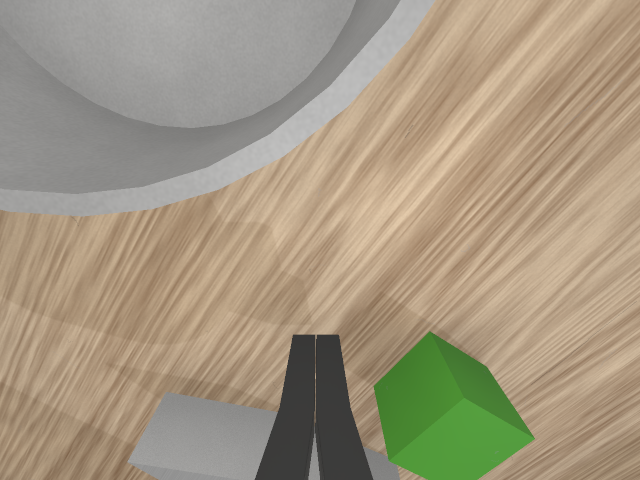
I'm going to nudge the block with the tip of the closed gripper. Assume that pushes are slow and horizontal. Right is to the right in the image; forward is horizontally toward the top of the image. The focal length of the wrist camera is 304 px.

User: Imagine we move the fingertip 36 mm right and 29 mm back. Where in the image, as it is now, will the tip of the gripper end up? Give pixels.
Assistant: [410, 409]

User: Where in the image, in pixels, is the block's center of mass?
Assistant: [443, 408]

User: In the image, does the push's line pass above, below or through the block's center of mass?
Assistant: Below it

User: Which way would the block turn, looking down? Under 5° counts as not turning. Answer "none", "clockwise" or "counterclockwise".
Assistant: counterclockwise

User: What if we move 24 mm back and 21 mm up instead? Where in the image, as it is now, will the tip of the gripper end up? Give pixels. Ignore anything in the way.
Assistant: [315, 458]

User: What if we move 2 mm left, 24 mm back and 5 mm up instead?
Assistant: [309, 411]

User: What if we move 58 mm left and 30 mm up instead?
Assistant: [83, 436]
